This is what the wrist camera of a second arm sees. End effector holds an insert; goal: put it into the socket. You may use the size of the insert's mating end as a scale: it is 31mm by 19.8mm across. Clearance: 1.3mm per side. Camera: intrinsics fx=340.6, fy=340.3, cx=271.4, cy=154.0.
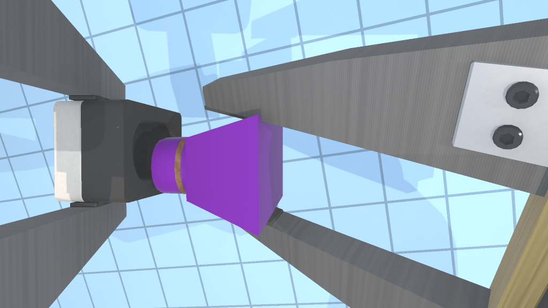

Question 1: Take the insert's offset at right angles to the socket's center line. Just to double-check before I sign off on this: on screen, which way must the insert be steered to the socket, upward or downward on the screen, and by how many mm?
Upward, 5 mm
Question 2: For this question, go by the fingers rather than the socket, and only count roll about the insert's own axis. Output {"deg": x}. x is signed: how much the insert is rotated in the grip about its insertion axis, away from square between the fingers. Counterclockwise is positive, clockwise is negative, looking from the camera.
{"deg": -29}
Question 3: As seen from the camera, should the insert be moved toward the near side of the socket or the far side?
near
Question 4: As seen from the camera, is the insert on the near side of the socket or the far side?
far
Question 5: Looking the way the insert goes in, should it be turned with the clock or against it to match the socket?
With it
